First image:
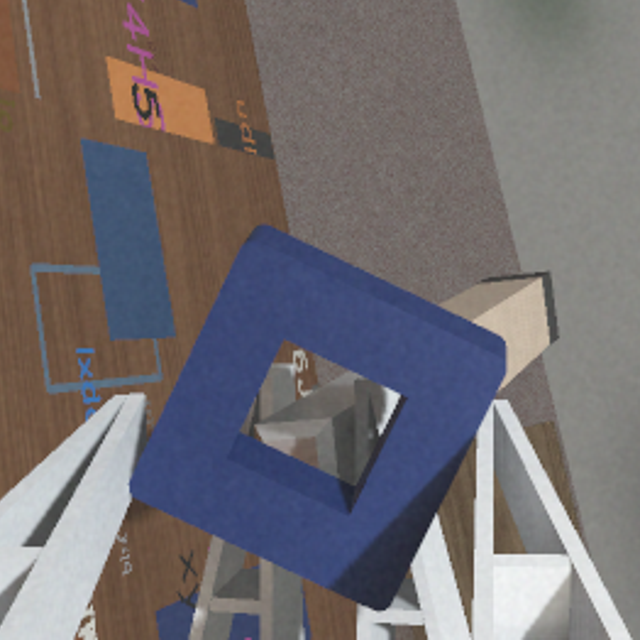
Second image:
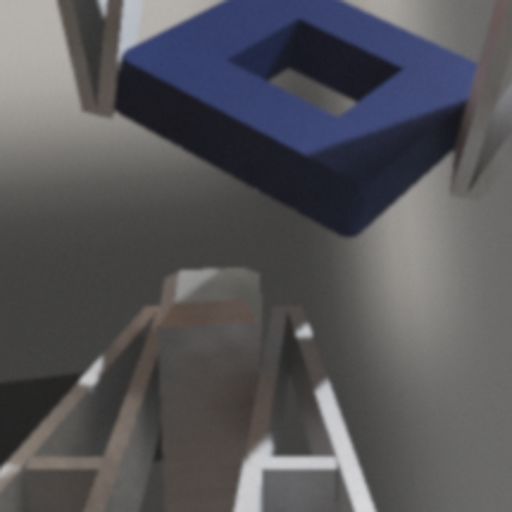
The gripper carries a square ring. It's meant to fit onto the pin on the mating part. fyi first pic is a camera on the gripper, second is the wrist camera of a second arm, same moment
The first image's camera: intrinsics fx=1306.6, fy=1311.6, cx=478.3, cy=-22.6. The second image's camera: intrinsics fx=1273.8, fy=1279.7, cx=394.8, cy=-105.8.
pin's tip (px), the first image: [292, 468]
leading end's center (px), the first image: [324, 402]
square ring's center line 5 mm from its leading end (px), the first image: [318, 423]
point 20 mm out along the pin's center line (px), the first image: [215, 521]
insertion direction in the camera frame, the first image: [0.23, 0.10, 0.97]
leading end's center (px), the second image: [305, 117]
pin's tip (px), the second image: [210, 284]
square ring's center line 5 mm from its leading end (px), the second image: [315, 74]
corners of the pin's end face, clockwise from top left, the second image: [178, 271], [243, 267], [242, 299], [174, 302]
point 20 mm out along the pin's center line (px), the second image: [203, 84]
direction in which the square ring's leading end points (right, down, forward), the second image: [-0.21, 0.91, 0.36]
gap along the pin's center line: 13 mm
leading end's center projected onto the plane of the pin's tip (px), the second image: [308, 237]
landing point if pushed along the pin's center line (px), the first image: [365, 377]

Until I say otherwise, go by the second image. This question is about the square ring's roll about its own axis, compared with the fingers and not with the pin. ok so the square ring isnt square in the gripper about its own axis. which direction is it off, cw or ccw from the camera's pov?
cw

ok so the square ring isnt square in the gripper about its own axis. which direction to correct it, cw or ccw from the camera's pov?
ccw

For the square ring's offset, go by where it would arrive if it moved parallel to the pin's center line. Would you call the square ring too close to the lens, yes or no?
No

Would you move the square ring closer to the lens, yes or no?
Yes

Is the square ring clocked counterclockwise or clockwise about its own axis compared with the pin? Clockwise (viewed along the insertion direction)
clockwise

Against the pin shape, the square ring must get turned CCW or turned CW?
CCW

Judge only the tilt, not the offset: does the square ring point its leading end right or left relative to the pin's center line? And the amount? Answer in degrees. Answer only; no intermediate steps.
left, 11°

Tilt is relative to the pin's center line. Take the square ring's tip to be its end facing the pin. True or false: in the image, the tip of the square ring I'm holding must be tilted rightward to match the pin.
True

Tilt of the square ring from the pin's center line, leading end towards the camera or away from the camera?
away

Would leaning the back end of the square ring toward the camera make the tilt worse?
Yes

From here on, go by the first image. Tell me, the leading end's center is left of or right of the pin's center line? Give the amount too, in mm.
right, 9 mm

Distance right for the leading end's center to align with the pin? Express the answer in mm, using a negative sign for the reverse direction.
-9
